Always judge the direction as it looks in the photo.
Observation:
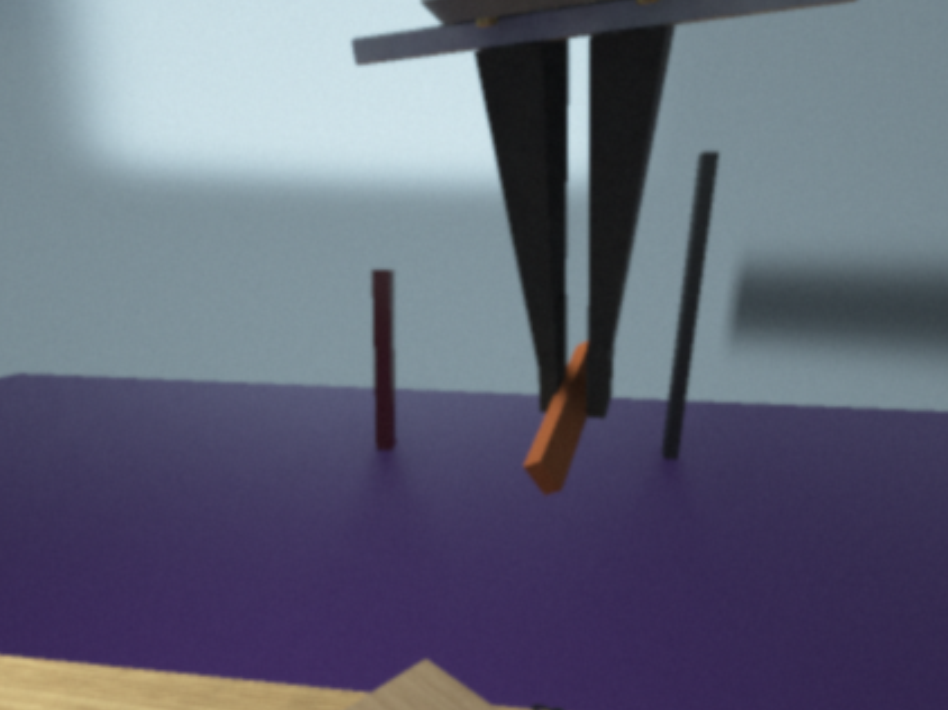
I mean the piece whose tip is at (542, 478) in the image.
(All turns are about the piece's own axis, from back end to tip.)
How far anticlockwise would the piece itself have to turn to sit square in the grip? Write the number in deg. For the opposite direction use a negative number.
-32

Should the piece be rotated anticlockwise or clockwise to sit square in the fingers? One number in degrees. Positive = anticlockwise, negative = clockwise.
-32

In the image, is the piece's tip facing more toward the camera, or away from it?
toward
